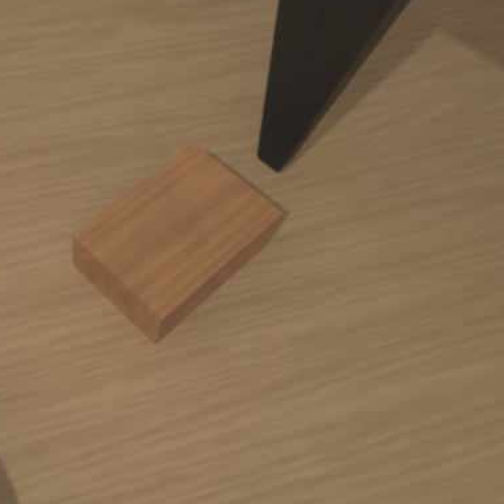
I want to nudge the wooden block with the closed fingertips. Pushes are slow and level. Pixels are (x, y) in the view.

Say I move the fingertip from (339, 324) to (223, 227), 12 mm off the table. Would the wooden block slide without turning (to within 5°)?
No.
